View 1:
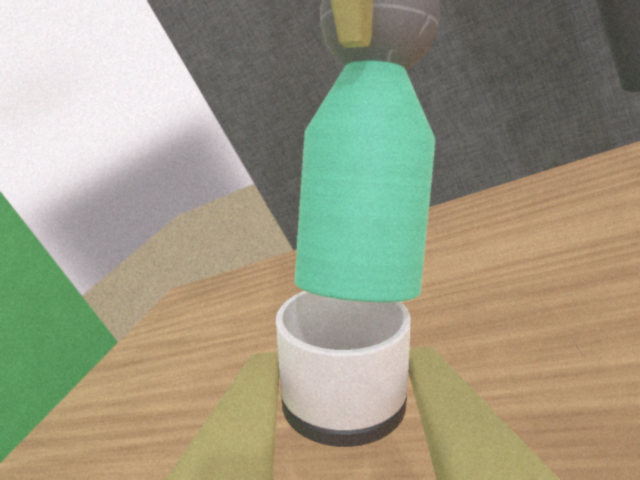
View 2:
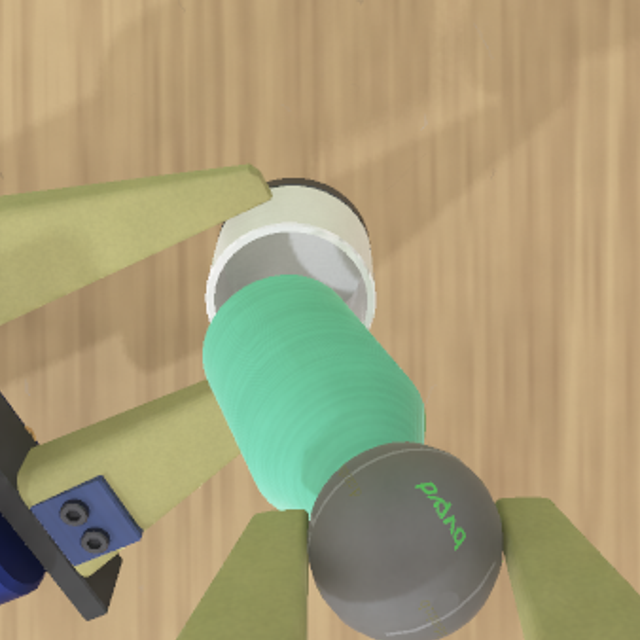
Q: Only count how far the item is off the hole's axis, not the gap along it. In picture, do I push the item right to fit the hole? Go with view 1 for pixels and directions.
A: No
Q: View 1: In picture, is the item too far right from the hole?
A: Yes
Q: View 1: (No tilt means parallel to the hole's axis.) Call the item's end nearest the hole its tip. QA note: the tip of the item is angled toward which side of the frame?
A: Left
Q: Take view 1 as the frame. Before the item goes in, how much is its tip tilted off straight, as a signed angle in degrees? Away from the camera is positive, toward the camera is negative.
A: -18°
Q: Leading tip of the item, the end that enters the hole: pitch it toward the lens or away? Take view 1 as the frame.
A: Away
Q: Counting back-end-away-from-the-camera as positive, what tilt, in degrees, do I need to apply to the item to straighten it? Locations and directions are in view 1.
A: -18 degrees
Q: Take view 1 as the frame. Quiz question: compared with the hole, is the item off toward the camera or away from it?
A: Toward it
